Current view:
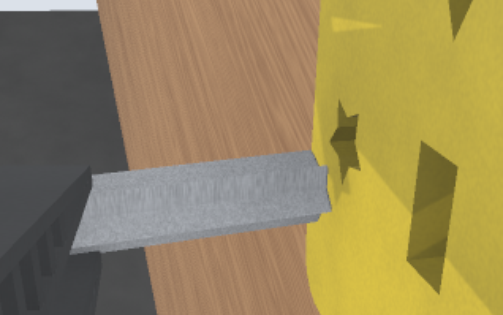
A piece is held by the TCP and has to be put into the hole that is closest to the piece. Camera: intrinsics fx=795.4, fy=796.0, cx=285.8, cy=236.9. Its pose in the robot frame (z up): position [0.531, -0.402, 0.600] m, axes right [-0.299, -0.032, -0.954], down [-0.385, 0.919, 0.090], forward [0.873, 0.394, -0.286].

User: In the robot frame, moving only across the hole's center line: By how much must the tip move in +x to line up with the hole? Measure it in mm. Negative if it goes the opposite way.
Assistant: -1
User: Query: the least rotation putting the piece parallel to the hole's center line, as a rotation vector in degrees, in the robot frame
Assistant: [3, 1, 0]
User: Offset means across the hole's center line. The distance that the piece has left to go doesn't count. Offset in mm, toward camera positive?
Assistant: -4 mm
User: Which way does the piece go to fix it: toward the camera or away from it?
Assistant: Toward the camera, 4 mm.
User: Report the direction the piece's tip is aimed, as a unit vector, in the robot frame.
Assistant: [0.02, -0.05, -1.00]
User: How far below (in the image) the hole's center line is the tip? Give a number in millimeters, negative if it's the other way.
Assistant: 8
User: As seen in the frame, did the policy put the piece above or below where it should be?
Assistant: Below
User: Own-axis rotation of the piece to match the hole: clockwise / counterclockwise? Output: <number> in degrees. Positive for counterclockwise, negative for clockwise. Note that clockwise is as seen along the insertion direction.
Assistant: 0
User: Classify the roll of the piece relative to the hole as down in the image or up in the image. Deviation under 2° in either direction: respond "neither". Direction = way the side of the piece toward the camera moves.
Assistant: neither
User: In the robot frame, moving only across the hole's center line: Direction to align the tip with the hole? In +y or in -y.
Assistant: -y
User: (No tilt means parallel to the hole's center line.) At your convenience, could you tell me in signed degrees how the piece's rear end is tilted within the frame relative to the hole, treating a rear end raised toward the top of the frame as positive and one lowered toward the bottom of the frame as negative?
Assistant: -3°
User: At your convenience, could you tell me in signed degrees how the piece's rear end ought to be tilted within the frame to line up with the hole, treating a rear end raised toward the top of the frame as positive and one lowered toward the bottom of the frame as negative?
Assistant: +3°
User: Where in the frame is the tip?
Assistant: (320, 186)
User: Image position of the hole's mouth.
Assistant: (345, 142)
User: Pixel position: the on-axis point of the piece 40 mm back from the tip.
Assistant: (96, 215)
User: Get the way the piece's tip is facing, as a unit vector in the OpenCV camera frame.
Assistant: [0.95, -0.14, 0.28]
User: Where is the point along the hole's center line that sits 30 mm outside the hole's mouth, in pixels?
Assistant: (177, 152)
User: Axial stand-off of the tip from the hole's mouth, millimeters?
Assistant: 4 mm
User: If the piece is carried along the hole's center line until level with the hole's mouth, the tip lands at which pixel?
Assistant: (340, 184)
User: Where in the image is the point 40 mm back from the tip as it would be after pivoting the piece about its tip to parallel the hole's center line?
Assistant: (95, 203)
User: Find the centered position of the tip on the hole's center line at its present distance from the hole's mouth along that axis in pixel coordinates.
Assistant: (324, 143)
